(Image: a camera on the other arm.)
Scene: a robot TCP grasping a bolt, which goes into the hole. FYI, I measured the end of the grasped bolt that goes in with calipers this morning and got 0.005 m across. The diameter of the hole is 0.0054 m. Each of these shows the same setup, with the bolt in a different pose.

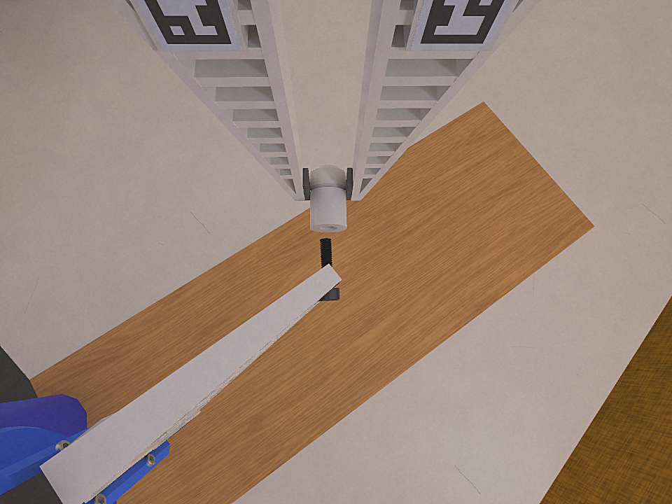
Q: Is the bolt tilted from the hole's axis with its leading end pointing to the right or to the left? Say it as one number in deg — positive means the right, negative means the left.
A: -2
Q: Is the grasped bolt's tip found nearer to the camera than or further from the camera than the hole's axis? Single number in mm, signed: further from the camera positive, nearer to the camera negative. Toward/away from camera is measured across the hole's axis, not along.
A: 1
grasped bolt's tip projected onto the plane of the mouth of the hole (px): x=325, y=229
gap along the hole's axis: 4 mm

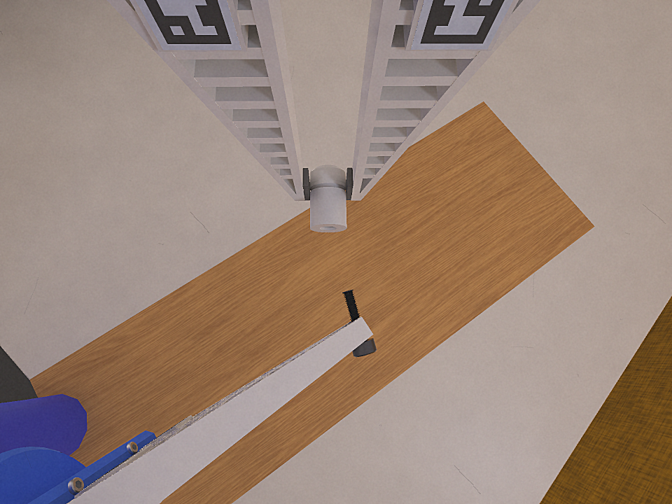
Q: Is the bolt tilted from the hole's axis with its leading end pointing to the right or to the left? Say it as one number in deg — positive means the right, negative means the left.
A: -15
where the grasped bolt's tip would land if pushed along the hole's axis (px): x=346, y=228
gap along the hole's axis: 26 mm

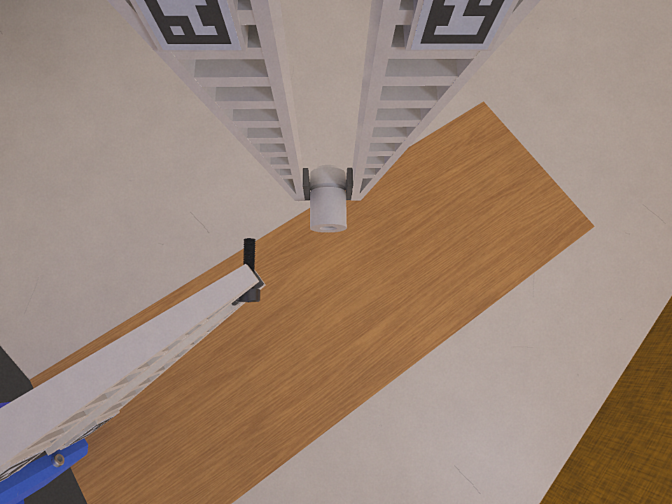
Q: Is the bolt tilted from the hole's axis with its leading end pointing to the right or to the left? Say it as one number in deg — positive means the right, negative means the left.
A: 0
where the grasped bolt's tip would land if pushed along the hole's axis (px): x=250, y=228
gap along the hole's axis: 4 mm

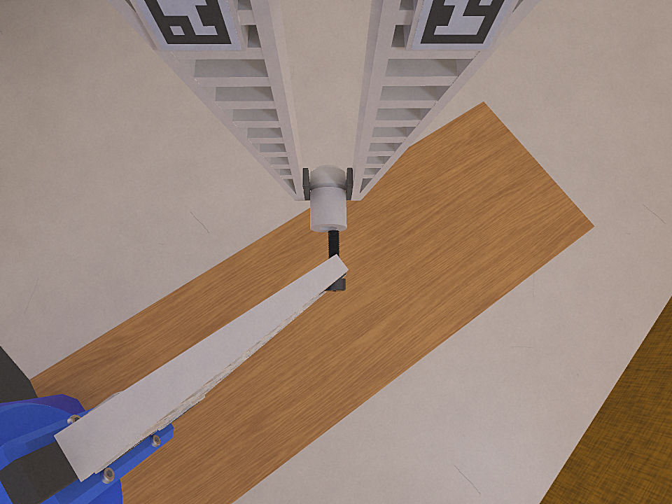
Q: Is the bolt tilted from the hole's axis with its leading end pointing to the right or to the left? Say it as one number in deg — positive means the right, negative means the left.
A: 0
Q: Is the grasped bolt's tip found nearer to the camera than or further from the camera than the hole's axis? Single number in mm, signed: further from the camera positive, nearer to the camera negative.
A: 5
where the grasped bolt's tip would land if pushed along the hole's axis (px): x=333, y=230
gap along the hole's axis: 0 mm

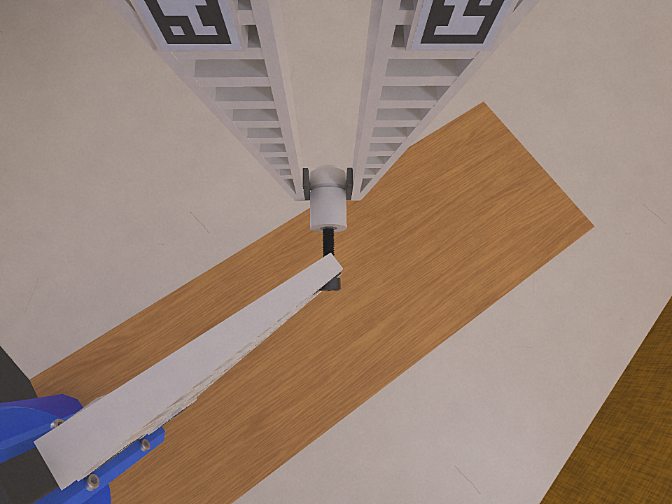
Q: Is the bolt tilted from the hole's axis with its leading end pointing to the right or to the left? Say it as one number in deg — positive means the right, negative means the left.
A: 0
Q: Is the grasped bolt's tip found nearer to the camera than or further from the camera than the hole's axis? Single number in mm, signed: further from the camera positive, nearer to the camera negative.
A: 0
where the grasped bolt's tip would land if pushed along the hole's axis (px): x=328, y=228
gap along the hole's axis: 0 mm

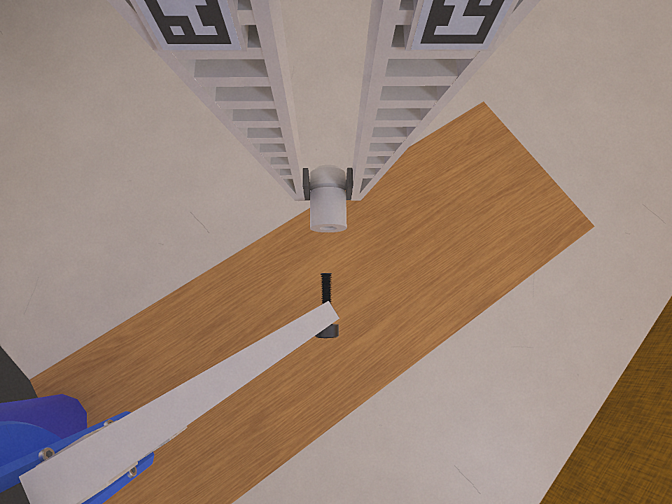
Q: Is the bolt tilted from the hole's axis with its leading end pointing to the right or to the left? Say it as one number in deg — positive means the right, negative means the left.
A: 0
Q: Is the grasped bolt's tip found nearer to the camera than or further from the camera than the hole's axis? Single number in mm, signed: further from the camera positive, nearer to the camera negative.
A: 1
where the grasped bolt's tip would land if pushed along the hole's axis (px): x=325, y=228
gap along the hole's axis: 19 mm
